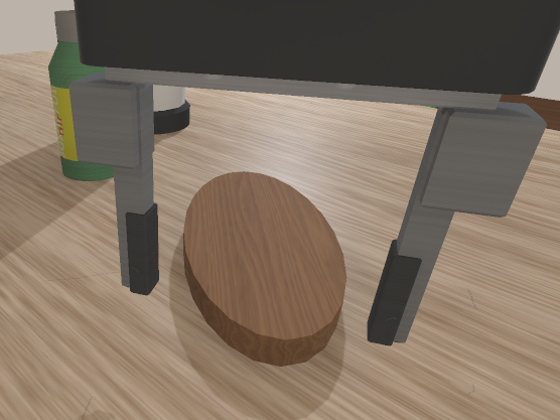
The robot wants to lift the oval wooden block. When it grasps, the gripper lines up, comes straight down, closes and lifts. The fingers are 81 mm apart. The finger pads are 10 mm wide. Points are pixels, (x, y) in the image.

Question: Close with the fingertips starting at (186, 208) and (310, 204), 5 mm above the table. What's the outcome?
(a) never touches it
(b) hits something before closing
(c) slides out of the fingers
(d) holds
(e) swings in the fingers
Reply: d
